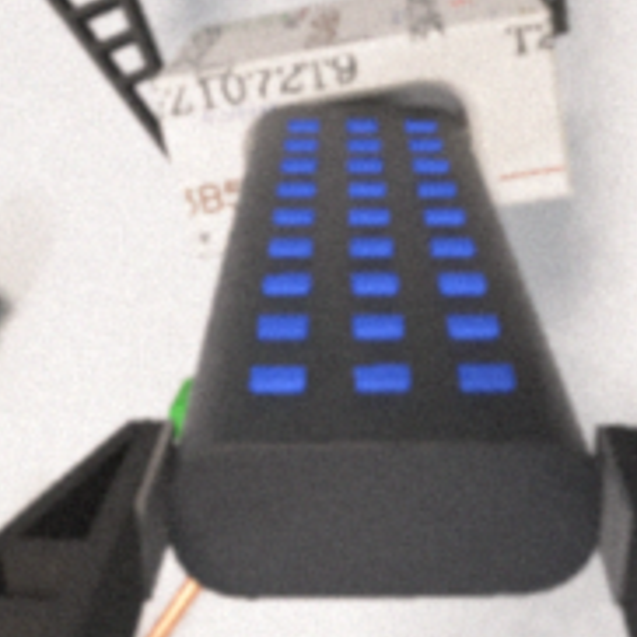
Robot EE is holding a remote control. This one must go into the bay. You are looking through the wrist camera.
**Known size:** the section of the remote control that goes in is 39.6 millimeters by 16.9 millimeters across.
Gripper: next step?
Roll the remote control 11 degrees counterclockwise, as seen from its back end. Then slide it straight in.
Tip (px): [359, 149]
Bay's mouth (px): [361, 147]
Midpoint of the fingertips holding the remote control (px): [384, 466]
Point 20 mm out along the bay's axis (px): [359, 180]
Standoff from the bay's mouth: 1.1 mm
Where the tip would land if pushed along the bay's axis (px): [359, 147]
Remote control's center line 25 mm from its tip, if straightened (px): [357, 191]
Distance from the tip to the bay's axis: 0.3 mm
